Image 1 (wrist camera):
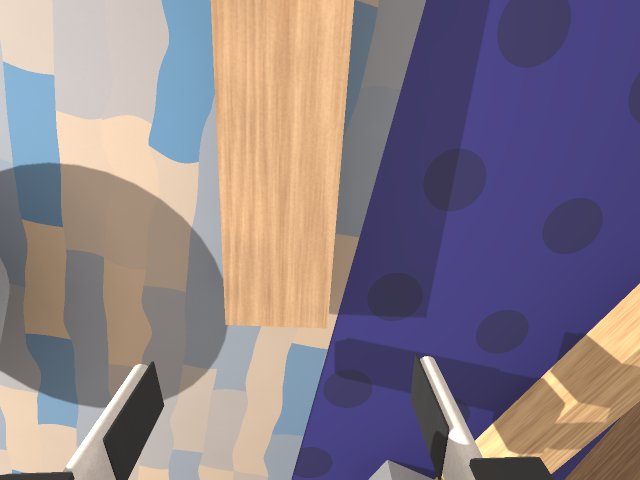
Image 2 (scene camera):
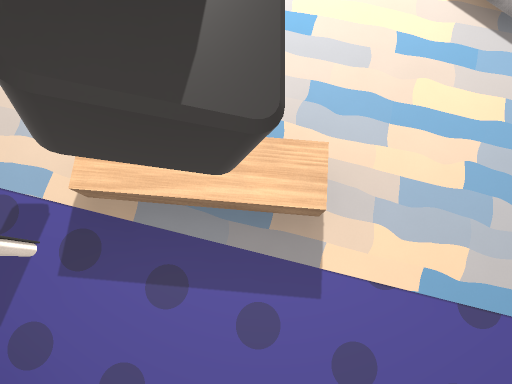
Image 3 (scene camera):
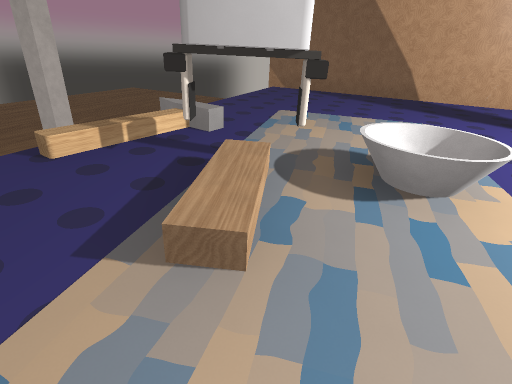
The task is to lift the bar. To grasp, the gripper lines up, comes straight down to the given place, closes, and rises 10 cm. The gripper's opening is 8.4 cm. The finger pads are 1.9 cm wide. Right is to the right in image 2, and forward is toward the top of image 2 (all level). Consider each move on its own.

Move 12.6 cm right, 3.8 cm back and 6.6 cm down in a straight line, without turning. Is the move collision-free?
No.

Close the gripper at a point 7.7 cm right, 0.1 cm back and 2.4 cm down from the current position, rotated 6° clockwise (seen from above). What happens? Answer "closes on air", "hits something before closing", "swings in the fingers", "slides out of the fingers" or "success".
success

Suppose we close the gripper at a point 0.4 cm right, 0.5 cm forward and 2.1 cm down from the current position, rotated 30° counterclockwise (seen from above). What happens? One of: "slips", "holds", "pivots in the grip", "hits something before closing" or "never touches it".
slips

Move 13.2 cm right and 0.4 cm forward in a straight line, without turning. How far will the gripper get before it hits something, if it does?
All the way

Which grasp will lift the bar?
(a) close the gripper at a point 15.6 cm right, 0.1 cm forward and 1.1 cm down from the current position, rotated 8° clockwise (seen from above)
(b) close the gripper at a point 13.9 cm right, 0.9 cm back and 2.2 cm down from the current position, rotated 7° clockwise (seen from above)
(b)

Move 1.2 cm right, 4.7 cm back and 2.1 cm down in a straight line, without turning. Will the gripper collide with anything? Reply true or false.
true

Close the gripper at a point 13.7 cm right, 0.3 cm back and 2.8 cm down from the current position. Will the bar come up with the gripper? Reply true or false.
true

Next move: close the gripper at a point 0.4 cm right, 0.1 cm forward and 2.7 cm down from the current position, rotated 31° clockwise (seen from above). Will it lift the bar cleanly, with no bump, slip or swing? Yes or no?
No

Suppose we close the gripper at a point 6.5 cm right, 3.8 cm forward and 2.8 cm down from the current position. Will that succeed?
No

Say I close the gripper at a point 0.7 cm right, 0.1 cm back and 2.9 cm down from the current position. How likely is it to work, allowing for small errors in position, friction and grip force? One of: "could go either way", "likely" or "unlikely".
could go either way

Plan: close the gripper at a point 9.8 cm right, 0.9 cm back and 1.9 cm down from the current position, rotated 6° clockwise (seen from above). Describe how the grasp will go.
It's held firmly, and lifts cleanly.

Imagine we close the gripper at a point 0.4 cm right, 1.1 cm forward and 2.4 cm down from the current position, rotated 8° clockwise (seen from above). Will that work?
No.

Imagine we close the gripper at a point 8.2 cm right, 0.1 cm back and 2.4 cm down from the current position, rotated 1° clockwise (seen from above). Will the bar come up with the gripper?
Yes.
